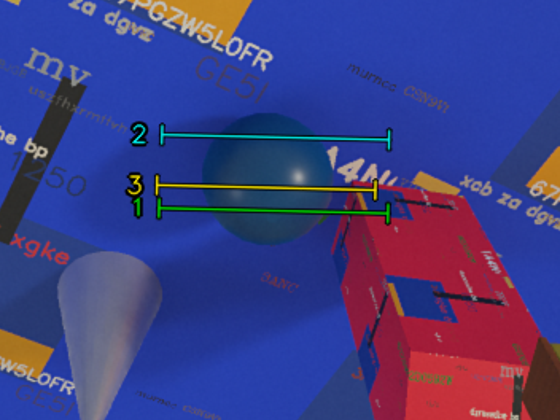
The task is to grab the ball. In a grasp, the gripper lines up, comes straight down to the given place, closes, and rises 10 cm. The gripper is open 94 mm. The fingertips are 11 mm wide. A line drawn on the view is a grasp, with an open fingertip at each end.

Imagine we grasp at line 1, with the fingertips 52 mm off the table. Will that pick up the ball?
No
